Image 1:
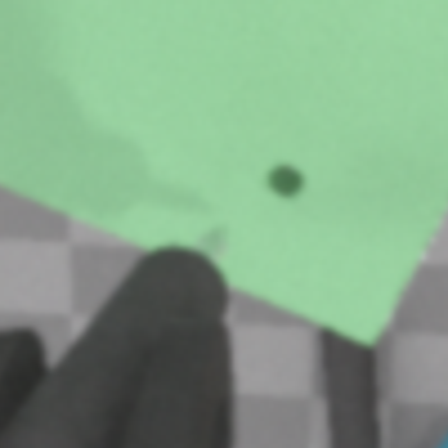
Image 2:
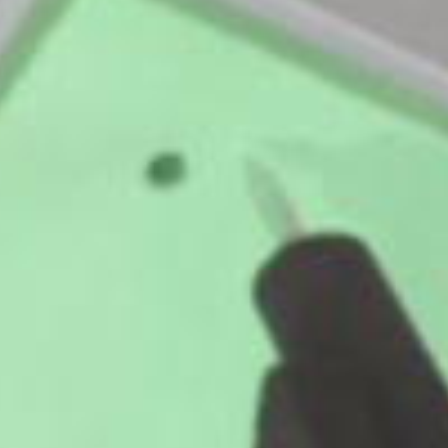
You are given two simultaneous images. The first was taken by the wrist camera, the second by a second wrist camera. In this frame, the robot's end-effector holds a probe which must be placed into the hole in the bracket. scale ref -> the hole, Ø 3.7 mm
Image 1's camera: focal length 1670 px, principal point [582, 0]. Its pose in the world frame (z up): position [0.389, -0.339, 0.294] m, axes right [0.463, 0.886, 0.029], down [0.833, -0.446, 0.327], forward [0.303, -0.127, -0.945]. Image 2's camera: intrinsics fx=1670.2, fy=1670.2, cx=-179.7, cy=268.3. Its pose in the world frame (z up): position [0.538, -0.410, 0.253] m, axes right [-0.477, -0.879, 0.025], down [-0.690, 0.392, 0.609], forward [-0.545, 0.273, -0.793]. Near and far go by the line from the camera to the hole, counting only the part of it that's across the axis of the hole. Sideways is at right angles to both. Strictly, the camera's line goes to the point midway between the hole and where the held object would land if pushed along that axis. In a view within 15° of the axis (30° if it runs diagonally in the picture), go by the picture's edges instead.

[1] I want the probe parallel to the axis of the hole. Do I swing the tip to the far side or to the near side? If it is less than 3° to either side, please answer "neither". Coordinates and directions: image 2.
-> Far side

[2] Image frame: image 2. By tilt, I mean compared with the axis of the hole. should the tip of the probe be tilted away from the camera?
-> yes

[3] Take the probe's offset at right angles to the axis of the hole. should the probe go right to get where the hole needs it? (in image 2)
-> no

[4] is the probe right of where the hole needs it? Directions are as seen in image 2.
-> yes

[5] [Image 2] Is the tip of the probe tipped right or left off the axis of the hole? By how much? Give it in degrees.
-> Left, 4°

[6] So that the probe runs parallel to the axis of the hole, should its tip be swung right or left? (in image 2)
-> Right
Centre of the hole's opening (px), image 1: [284, 183]
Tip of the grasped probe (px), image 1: [225, 226]
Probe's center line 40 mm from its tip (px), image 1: [96, 411]
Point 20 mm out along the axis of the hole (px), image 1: [255, 271]
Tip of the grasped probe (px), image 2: [247, 153]
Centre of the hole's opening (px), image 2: [167, 172]
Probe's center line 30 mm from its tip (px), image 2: [373, 395]
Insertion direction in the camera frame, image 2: [-0.03, -0.61, 0.79]
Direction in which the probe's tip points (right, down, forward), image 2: [-0.12, -0.65, 0.75]
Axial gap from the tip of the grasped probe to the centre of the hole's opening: 3 mm
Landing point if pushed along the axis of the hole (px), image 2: [239, 136]
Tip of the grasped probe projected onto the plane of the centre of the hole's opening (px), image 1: [230, 214]
